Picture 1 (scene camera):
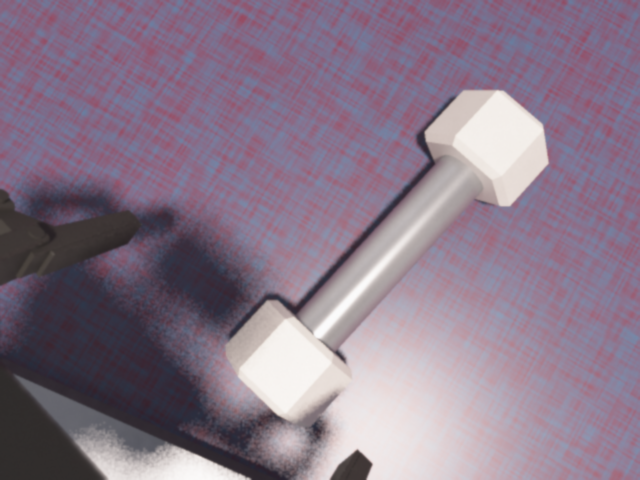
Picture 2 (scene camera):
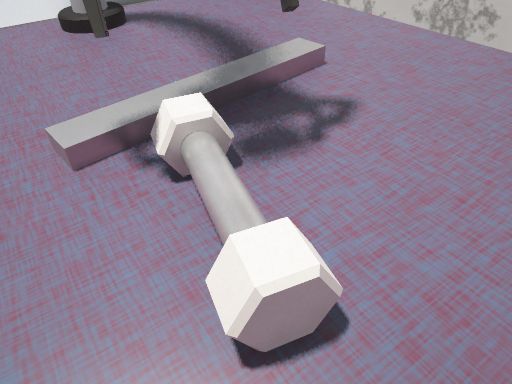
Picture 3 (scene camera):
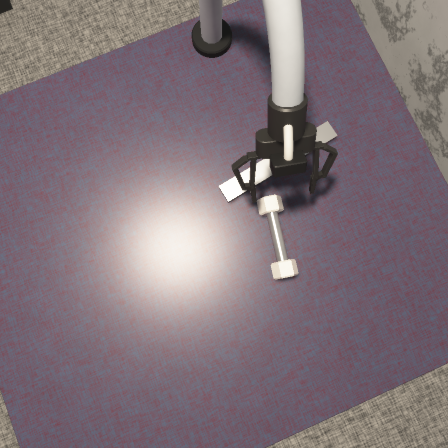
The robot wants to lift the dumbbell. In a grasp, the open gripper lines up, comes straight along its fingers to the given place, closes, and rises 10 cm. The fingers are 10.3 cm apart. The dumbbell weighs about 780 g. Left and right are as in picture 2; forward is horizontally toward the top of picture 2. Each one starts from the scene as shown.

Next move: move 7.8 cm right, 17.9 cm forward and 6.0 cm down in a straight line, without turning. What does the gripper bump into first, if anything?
Nothing

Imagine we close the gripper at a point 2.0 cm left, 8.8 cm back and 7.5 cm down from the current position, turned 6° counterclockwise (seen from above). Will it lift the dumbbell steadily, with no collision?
Yes

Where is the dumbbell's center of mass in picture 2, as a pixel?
[223, 192]

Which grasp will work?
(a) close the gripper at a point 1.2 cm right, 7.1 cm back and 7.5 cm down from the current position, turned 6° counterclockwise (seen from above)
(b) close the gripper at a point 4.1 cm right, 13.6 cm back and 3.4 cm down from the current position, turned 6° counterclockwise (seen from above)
(a)

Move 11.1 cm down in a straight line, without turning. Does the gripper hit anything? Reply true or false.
true

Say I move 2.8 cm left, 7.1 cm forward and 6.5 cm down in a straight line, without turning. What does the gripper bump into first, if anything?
Nothing

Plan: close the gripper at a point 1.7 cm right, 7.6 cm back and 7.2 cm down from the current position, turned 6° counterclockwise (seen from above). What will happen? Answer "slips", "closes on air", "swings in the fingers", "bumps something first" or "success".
success

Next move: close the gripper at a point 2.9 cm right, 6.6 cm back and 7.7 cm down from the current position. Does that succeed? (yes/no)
yes

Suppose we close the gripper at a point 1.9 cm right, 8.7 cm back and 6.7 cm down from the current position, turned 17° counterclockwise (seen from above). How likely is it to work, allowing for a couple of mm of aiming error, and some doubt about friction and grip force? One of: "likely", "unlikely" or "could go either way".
could go either way

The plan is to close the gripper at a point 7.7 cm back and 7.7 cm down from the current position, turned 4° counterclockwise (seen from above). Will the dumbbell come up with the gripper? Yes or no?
Yes

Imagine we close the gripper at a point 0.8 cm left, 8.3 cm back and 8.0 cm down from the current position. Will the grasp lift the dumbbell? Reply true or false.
true
